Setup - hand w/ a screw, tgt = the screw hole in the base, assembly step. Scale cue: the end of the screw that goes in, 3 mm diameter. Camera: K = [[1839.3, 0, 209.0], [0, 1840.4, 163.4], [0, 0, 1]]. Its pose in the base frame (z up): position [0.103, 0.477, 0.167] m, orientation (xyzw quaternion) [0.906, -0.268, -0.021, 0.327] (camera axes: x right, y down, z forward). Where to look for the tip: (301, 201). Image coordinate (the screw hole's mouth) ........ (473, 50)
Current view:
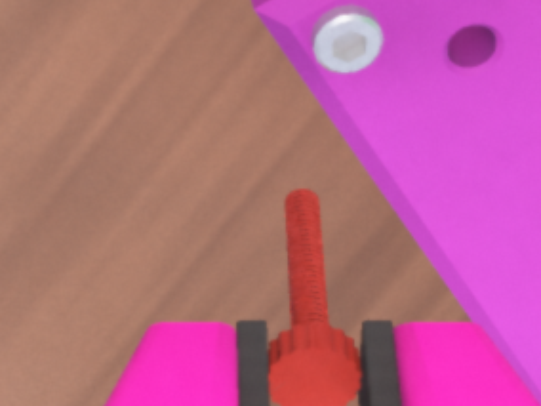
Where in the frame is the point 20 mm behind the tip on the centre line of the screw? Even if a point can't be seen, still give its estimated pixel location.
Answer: (312, 368)

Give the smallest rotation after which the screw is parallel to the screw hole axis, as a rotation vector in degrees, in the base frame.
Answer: [4, 7, 0]

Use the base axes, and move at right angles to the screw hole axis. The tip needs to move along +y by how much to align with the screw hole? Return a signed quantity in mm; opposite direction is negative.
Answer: -1.2

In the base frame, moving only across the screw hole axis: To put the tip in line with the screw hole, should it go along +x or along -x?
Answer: +x

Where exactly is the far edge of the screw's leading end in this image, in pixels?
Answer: (307, 214)

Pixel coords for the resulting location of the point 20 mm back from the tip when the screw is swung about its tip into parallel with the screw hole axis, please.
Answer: (348, 366)

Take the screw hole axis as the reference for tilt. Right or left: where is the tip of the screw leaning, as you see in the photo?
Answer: right

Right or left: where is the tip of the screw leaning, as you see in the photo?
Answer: right

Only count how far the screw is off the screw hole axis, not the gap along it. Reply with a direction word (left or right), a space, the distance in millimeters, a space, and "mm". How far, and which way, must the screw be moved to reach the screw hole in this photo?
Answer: right 17.9 mm

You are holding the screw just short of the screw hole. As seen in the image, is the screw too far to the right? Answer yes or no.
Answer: No

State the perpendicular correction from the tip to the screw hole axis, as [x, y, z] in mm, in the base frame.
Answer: [18.0, -1.2, 0.0]

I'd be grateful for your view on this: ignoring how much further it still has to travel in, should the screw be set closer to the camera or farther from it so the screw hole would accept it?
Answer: closer

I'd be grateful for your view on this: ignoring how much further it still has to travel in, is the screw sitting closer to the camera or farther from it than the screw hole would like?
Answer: farther

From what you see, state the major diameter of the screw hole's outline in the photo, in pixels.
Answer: 51 px

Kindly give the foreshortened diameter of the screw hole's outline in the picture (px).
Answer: 40 px

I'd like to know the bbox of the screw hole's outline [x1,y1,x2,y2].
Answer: [448, 28, 498, 71]

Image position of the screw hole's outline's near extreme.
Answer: (467, 30)

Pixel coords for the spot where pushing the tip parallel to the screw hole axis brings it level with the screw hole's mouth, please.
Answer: (284, 140)

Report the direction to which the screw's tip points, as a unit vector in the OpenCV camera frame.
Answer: [0.00, -0.61, 0.79]
